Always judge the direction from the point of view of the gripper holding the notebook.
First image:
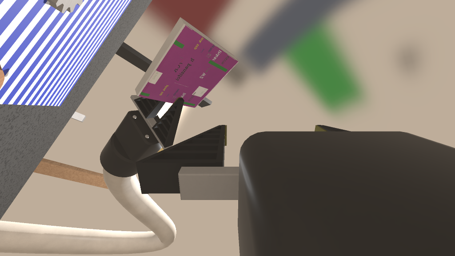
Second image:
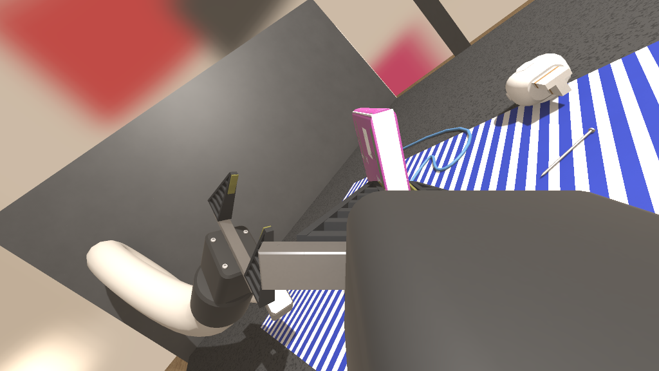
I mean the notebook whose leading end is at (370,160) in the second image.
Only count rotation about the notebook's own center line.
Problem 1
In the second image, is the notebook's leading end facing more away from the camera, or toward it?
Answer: away
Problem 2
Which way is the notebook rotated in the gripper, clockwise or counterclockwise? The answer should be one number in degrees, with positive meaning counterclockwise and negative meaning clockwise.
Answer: 16
